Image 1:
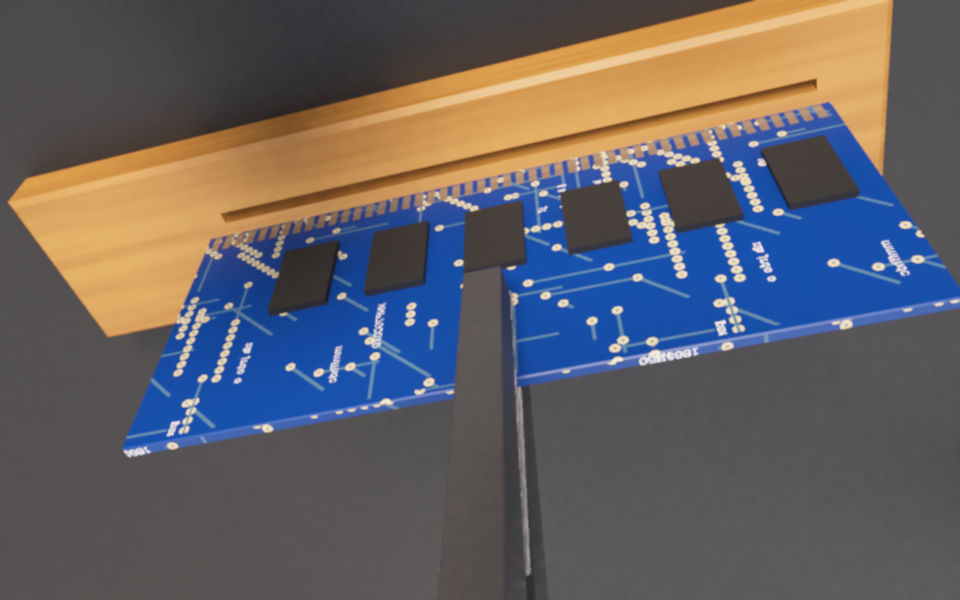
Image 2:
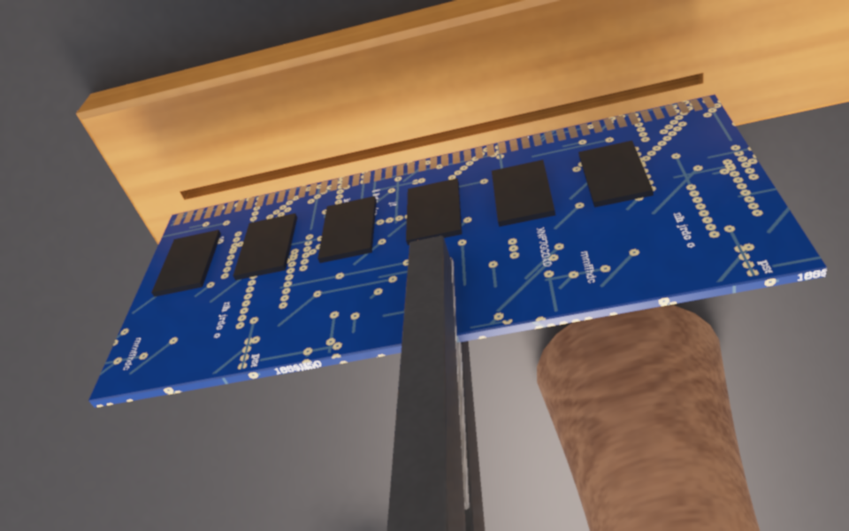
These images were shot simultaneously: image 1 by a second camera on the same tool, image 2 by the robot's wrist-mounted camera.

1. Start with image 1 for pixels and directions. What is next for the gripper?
It's lined up and straight, so guide it straight in.
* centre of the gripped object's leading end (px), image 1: (502, 178)
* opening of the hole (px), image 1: (502, 155)
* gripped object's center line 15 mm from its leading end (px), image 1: (504, 234)
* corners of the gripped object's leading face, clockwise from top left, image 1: (225, 235), (811, 104), (811, 114), (229, 242)
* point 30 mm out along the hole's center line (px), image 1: (506, 269)
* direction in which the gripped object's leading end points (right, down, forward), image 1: [0.00, -0.64, 0.77]
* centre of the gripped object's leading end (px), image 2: (427, 161)
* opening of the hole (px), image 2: (427, 140)
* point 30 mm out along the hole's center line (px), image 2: (427, 242)
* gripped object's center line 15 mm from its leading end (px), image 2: (428, 211)
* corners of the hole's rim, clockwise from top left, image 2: (189, 189), (690, 75), (691, 86), (194, 197)
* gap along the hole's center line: 7.0 mm
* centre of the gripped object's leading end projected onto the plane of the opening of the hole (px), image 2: (427, 140)
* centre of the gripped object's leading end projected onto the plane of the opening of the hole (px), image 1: (501, 154)
